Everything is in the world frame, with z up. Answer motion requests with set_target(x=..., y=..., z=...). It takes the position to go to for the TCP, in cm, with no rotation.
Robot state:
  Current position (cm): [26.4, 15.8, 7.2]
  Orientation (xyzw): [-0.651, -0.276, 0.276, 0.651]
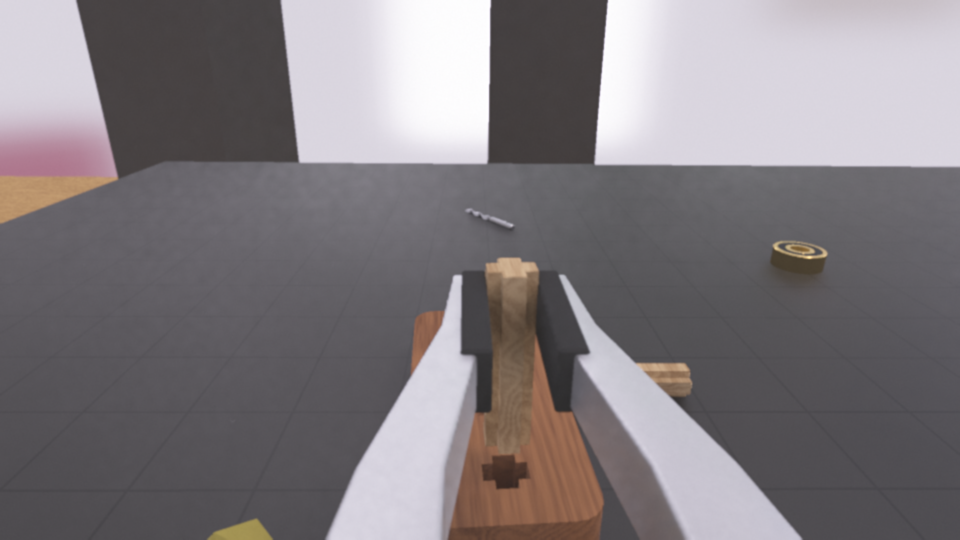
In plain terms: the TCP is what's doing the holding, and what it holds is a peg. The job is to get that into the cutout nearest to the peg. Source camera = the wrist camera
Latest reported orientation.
[-0.651, -0.276, 0.276, 0.651]
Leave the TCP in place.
set_target(x=26.4, y=15.8, z=7.2)
